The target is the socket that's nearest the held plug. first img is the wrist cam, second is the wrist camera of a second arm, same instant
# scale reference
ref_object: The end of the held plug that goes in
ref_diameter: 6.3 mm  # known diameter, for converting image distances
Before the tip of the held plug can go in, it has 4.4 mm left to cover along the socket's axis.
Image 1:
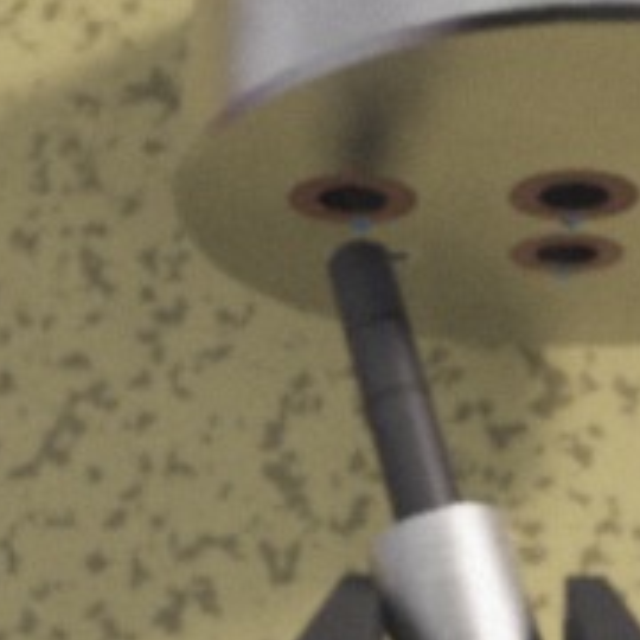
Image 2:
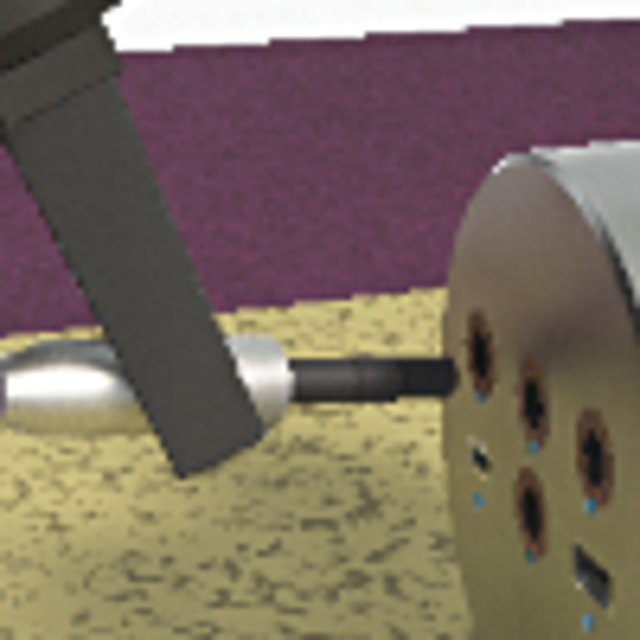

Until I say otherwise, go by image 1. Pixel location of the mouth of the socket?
(352, 199)
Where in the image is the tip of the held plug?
(355, 252)
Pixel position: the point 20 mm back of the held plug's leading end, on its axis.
(406, 433)
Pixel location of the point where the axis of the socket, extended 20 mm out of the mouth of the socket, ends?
(346, 400)
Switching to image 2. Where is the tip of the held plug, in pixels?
(450, 376)
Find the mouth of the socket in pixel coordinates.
(480, 354)
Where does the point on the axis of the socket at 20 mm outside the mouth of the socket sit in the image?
(341, 371)
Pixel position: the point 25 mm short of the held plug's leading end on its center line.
(297, 381)
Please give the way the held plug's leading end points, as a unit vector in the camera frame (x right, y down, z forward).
[0.90, -0.07, 0.43]
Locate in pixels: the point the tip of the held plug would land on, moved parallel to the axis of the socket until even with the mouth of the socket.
(480, 372)
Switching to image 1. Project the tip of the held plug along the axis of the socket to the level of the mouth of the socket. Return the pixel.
(357, 210)
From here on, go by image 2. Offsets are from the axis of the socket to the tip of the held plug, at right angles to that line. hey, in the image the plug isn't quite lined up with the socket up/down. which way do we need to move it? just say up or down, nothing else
up
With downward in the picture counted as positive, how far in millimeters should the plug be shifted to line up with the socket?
-2.6 mm
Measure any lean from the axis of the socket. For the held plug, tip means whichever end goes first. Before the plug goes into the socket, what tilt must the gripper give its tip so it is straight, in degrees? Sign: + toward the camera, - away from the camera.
+19°
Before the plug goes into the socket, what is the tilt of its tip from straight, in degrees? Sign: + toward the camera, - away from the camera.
-19°
